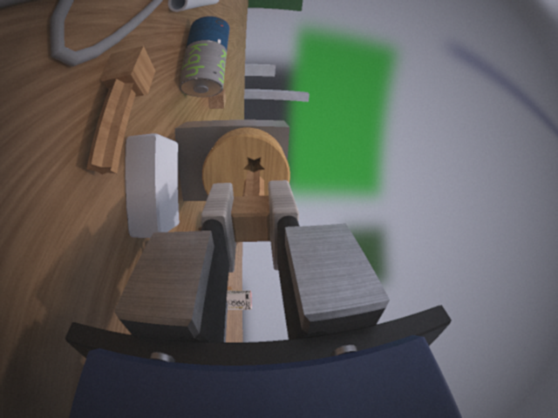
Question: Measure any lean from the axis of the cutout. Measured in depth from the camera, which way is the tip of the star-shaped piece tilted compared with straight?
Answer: Toward the camera

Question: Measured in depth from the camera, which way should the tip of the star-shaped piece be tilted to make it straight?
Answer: Away from the camera

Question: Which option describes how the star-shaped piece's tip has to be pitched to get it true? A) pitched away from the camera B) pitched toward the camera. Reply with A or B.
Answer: A

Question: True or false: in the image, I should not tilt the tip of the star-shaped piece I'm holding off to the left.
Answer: False

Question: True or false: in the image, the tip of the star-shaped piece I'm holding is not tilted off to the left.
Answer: True

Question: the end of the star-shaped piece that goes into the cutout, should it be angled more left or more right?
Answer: left

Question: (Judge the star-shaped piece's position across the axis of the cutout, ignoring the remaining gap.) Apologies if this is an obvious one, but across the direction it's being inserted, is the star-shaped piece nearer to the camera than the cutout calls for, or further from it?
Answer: further
